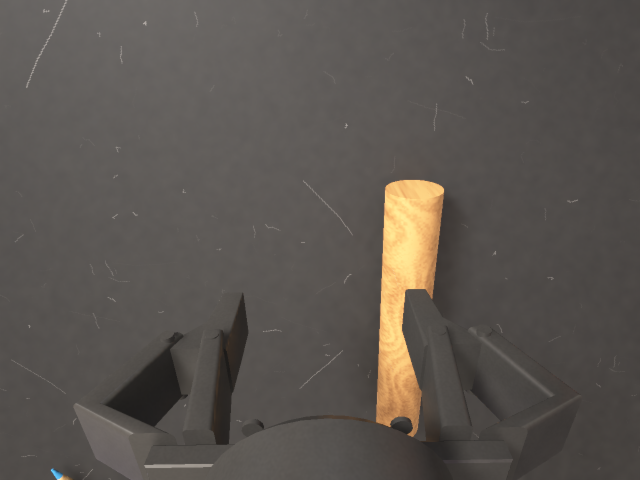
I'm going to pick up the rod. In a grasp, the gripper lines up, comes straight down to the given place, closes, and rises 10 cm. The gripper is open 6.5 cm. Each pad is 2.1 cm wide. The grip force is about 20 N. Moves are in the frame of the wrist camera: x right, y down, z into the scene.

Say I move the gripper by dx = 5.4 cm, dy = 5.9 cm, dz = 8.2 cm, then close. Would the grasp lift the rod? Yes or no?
No

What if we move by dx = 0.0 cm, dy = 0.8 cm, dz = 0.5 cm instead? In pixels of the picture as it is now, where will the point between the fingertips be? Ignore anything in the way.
(324, 328)

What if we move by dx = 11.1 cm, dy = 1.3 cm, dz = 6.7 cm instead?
(513, 313)

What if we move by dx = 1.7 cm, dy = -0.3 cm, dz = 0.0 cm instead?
(365, 304)
